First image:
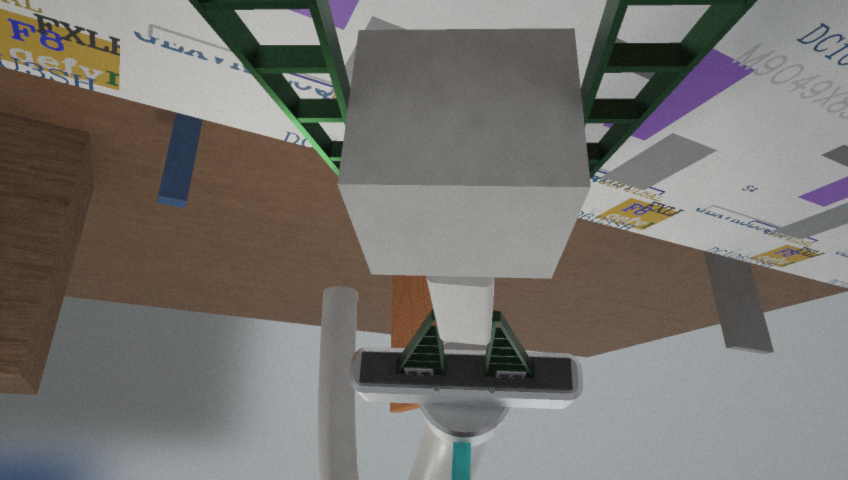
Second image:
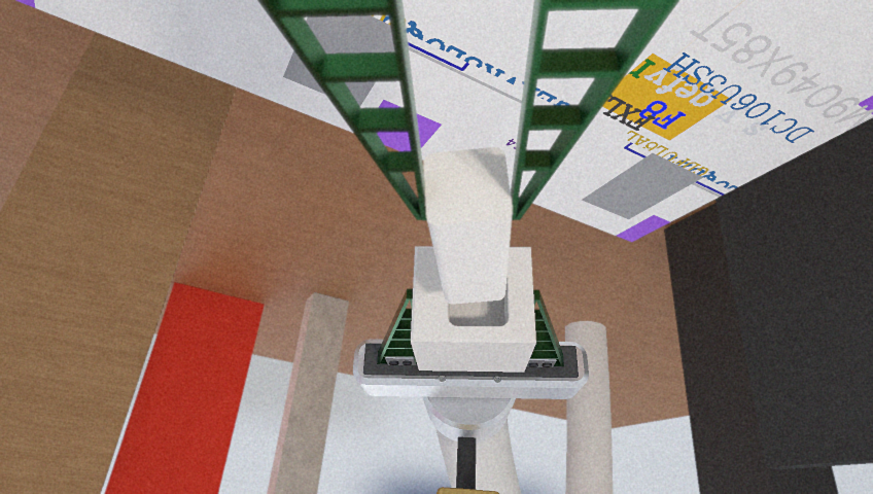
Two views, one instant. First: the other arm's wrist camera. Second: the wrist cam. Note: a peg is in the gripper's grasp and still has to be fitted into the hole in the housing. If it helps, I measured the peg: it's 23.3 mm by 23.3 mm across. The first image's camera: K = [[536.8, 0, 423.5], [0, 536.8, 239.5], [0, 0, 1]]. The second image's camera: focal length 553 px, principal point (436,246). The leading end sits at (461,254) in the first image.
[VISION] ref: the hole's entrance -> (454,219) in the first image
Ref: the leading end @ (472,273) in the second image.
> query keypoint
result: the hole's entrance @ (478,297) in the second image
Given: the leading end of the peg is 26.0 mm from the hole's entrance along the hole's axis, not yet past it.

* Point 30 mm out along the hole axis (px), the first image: (454,258)
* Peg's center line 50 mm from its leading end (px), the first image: (465,305)
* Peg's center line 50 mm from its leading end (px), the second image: (468,213)
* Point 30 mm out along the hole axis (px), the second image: (480,269)
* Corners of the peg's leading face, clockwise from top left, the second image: (441,249), (499,243), (506,299), (444,304)
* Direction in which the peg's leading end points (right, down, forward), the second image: [0.09, 0.41, 0.91]
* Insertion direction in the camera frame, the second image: [0.04, 0.44, 0.90]
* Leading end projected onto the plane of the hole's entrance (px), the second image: (471,297)
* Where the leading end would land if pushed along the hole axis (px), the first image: (462,219)

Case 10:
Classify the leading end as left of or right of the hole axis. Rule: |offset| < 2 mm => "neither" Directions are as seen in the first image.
Right

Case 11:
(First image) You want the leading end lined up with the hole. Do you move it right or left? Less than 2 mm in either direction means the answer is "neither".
Left

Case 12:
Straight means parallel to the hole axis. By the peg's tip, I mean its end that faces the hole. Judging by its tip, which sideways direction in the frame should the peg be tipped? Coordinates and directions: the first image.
Right

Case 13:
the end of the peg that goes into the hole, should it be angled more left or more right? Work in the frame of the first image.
right

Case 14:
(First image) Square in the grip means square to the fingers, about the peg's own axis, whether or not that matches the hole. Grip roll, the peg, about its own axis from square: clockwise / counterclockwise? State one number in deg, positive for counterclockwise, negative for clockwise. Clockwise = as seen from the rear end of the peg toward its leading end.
+5

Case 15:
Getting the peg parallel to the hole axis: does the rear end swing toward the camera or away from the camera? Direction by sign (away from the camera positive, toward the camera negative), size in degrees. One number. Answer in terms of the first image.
+2

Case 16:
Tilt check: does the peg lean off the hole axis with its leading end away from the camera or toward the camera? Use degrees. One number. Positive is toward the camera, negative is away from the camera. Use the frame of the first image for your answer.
-2

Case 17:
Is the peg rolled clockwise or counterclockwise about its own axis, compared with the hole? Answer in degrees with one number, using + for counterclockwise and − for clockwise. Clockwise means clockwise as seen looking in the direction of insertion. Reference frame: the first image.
+5

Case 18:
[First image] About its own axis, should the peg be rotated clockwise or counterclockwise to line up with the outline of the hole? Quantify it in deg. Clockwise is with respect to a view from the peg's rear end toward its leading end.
Clockwise, 5°

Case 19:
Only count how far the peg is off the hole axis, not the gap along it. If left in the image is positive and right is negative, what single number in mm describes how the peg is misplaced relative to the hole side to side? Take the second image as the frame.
+2.6 mm

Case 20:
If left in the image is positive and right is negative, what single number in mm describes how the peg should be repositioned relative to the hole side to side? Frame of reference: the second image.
-2.6 mm
